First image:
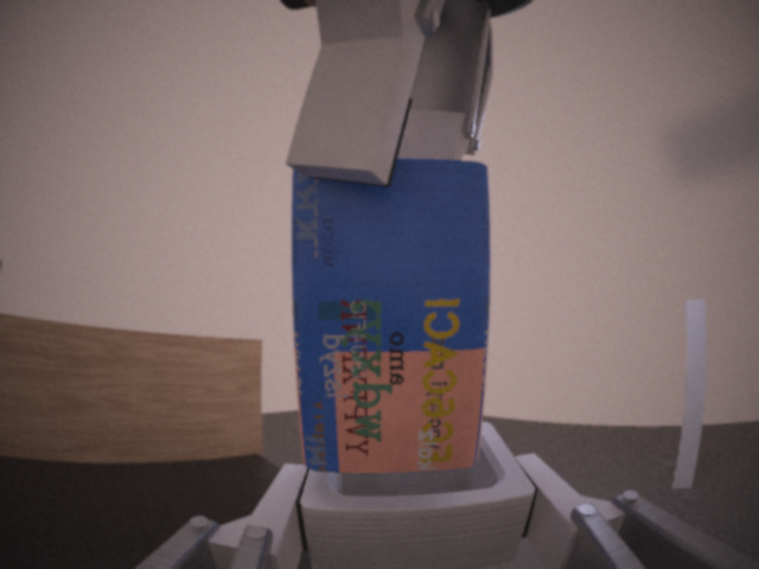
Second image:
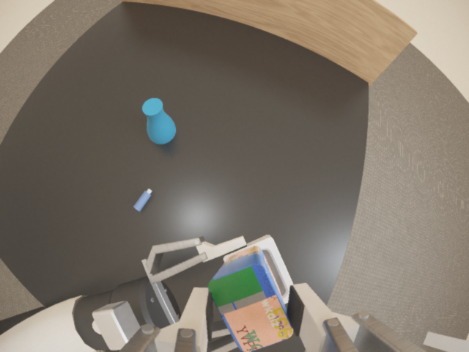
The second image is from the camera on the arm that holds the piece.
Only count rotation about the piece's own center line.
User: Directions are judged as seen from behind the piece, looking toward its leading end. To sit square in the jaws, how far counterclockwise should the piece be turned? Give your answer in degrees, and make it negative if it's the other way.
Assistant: -23
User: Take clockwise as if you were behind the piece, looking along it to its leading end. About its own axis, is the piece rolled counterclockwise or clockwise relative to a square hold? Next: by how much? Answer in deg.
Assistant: Counterclockwise, 23°
